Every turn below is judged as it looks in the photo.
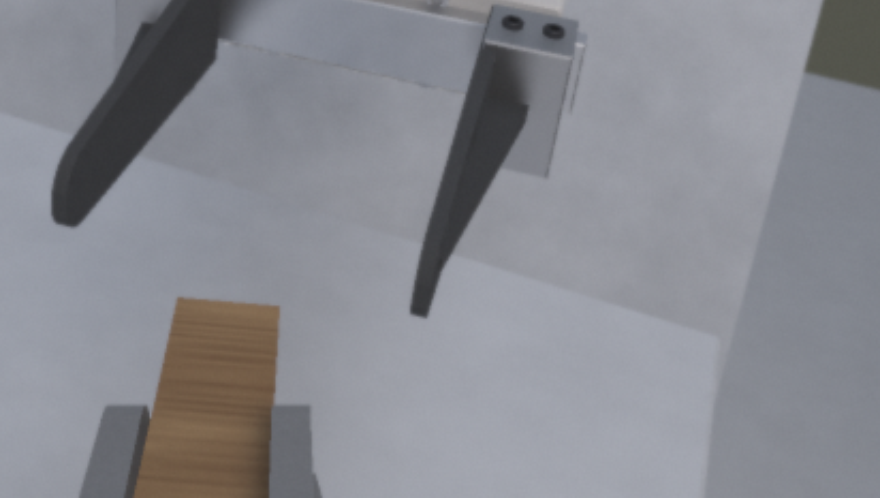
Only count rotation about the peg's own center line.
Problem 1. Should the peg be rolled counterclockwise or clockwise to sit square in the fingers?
counterclockwise
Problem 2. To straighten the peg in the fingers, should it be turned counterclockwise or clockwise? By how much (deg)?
4.9° counterclockwise
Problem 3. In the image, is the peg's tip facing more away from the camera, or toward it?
away
